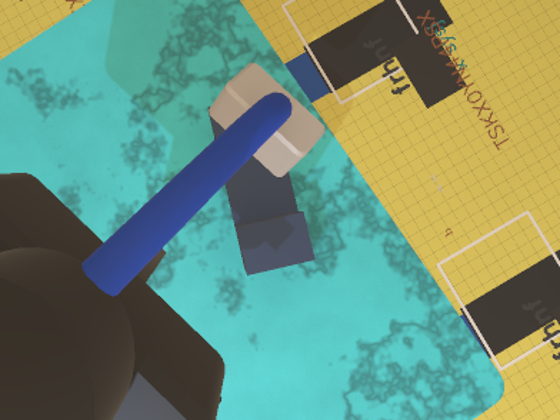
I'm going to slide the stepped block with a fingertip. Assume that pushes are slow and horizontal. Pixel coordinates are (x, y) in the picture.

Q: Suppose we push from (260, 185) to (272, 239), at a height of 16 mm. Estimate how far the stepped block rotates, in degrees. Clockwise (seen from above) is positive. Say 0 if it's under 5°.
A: 0
